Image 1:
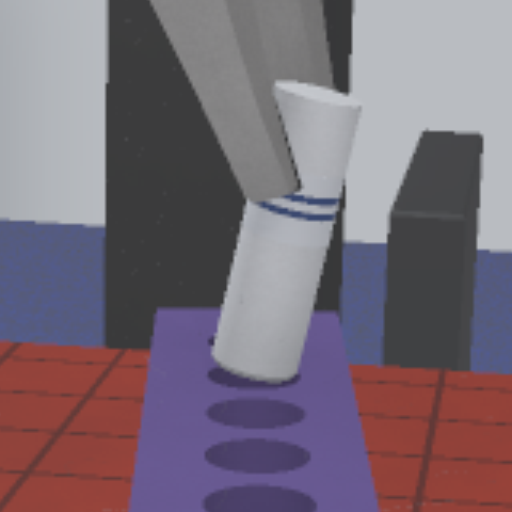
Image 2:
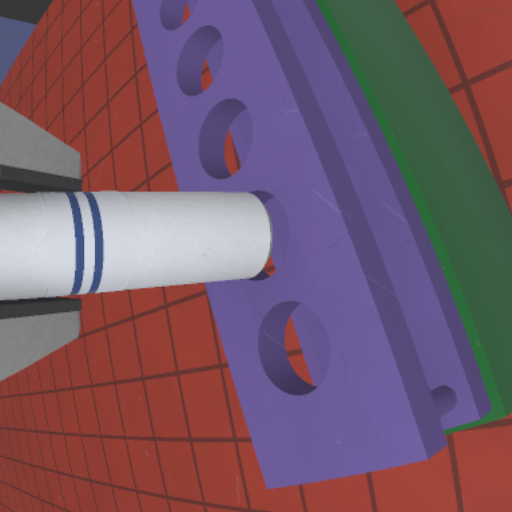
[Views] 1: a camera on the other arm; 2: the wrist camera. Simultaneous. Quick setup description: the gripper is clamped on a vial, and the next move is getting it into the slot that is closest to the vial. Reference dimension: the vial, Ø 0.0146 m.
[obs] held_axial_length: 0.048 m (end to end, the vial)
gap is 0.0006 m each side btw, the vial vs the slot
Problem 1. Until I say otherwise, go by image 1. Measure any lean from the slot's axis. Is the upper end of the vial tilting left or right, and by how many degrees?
Right, 11 degrees

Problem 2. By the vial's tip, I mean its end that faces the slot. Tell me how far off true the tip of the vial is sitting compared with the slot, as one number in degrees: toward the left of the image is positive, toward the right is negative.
11°

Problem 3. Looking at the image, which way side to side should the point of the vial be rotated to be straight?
Right
